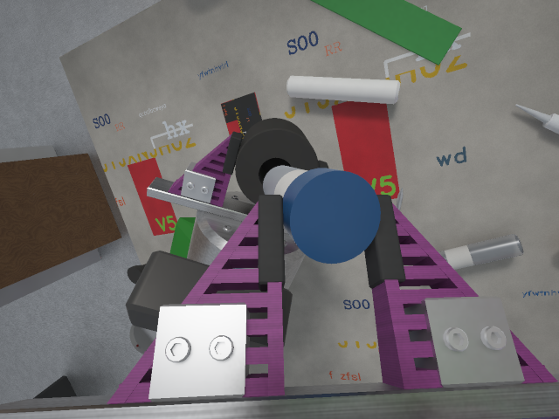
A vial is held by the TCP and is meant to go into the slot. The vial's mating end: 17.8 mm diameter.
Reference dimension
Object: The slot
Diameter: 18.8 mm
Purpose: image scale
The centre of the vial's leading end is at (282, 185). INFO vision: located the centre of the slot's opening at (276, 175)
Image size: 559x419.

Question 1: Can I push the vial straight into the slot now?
Not yet. Swing the vial's tail end 8.3° left and 12.6° away from the camera, pivoting on its leading end. Move the vial 2 mm left and 4 mm away from the camera. Then slide it straight in.

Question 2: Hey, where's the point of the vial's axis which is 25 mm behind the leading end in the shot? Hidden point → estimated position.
(293, 192)

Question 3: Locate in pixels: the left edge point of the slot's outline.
(258, 177)

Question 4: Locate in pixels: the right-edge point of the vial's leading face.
(299, 182)

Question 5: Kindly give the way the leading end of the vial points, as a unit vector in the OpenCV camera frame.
[-0.19, -0.23, 0.95]

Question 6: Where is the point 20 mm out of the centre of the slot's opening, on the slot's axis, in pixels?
(277, 187)

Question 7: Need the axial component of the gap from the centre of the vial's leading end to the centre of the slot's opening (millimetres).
28

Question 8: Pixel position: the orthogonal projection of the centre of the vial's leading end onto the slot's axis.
(278, 193)

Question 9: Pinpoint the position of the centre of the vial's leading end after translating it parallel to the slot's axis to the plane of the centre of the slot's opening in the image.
(279, 167)

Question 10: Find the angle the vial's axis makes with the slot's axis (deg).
15.0
